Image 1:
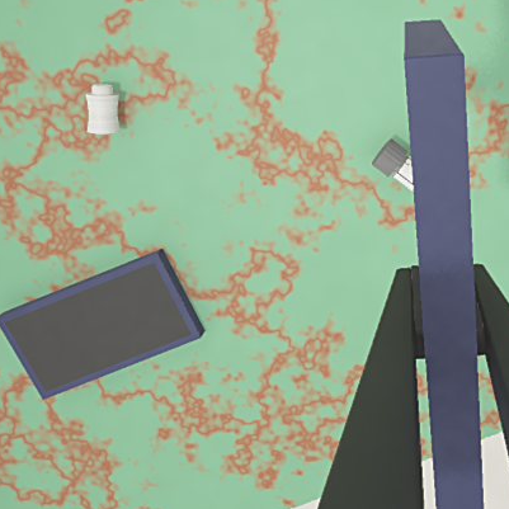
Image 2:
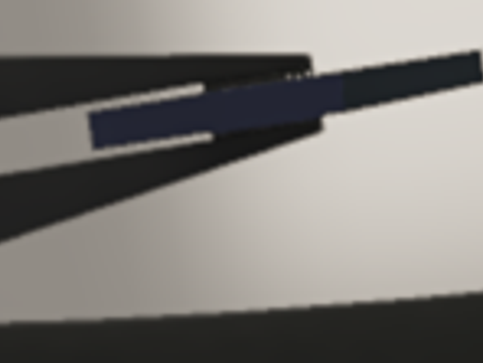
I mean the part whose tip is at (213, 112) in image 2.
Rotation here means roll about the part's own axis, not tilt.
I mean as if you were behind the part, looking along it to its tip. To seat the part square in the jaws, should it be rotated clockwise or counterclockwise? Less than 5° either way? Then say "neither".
neither

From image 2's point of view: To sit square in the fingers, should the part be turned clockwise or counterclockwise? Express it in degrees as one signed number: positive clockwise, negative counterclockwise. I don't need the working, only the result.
-1
